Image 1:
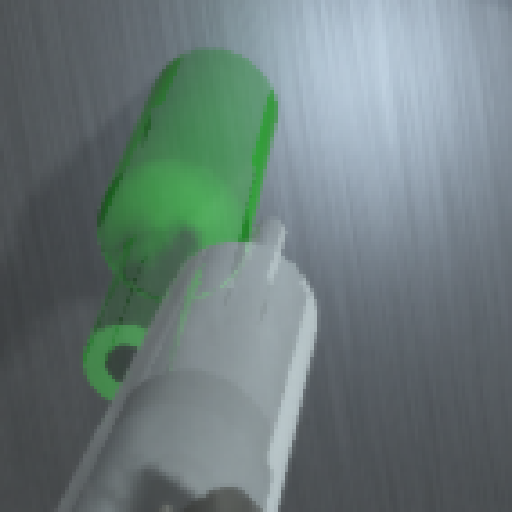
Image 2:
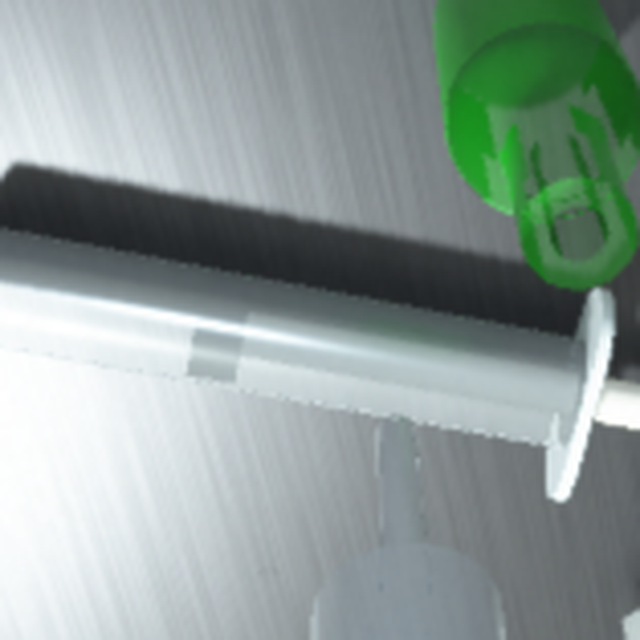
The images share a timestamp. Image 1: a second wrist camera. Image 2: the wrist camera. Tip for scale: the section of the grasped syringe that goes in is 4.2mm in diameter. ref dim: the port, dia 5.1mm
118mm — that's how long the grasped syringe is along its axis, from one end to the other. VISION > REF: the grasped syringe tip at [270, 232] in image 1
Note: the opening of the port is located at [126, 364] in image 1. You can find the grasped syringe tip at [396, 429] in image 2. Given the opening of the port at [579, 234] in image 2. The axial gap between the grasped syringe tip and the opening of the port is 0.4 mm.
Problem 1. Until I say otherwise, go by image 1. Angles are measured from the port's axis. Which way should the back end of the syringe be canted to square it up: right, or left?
It should be canted right.
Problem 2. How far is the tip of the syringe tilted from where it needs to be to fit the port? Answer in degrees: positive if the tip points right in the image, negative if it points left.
+3°
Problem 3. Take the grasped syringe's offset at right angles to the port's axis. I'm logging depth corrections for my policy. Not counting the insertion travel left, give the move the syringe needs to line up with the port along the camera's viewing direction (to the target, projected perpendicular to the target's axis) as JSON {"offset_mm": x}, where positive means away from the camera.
{"offset_mm": 21}
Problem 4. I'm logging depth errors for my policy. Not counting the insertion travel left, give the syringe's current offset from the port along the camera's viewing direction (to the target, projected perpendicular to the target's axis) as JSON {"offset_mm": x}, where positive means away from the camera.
{"offset_mm": -21}
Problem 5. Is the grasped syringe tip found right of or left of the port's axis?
right
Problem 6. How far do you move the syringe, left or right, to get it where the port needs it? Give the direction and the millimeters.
12 mm left
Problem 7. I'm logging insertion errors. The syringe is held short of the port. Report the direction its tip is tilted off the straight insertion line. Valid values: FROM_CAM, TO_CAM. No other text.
FROM_CAM
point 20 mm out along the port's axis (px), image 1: [89, 474]
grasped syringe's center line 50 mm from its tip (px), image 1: [197, 438]
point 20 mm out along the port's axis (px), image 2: [606, 325]
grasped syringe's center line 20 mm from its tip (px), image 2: [405, 575]
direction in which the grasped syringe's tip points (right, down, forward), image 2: [-0.14, -0.57, 0.81]
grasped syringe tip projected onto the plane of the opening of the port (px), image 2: [396, 427]
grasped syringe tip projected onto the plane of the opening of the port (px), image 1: [271, 230]
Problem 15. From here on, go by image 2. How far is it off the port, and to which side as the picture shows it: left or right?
18 mm to the left
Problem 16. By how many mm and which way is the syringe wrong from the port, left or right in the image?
18 mm left
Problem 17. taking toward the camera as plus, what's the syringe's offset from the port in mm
-16 mm
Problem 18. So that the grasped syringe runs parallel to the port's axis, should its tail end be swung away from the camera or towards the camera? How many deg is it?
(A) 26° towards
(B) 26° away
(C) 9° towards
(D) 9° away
C
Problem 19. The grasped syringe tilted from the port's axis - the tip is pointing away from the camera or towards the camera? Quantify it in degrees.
towards, 9°
